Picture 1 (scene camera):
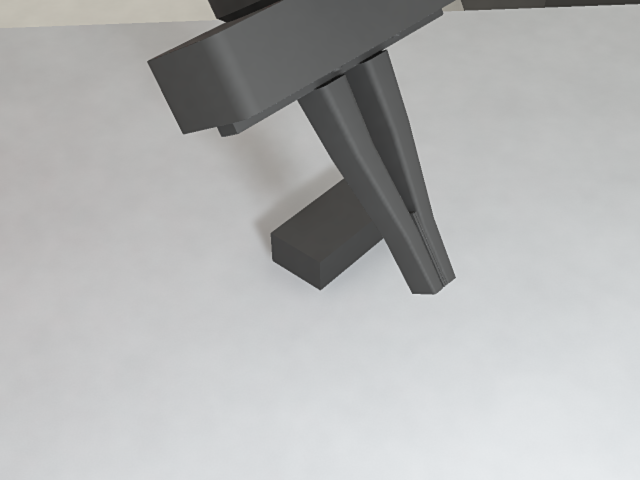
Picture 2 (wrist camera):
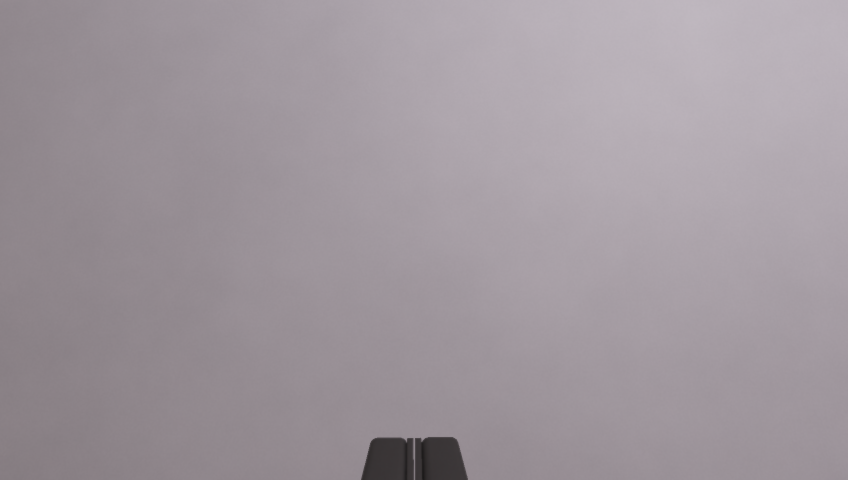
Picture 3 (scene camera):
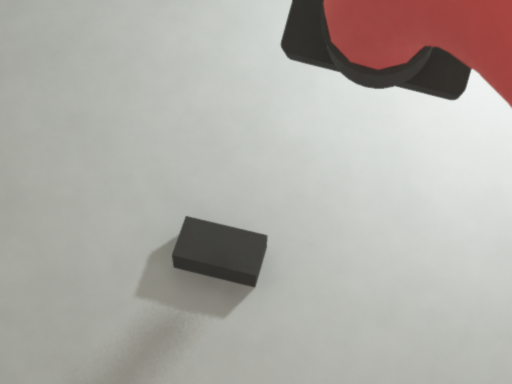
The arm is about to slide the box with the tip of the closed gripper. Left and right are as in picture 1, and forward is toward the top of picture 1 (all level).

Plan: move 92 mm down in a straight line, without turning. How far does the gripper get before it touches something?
All the way
